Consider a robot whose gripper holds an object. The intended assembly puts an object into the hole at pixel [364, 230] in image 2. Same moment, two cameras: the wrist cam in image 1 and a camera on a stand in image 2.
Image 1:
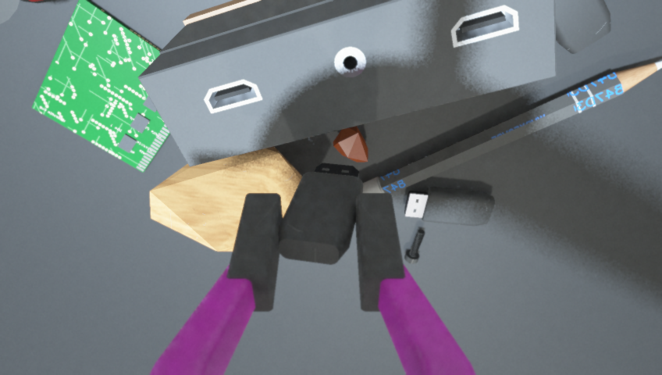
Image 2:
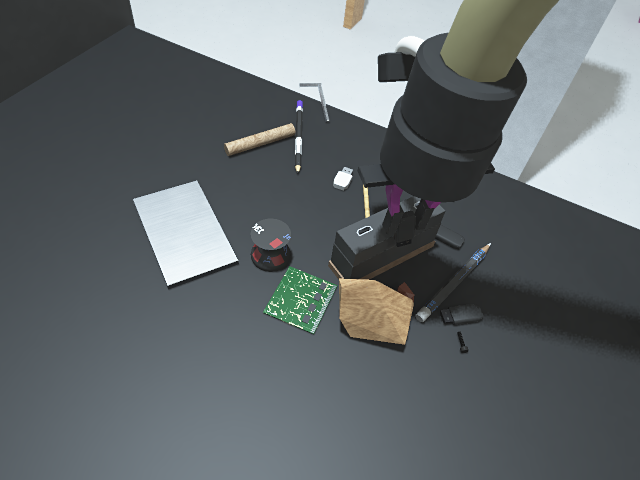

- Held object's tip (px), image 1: (337, 170)
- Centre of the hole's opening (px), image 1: (231, 95)
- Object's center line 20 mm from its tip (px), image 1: (325, 204)
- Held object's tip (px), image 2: (403, 243)
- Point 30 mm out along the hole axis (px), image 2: (369, 209)
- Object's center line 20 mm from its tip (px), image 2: (404, 230)
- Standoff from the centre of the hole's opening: 1 mm
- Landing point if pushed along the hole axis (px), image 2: (403, 244)
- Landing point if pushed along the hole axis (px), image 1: (337, 168)
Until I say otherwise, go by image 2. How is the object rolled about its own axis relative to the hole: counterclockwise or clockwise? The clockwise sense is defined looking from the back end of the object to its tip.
Clockwise
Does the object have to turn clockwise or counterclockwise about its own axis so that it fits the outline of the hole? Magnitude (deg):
17.1 degrees counterclockwise
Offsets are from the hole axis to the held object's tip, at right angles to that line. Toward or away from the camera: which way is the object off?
Toward the camera
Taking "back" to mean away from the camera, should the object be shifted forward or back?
back
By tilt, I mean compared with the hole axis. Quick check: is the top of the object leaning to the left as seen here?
Yes.
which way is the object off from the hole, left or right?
right
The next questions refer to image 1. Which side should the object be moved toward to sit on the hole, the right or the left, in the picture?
left
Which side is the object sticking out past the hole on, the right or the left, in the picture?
right
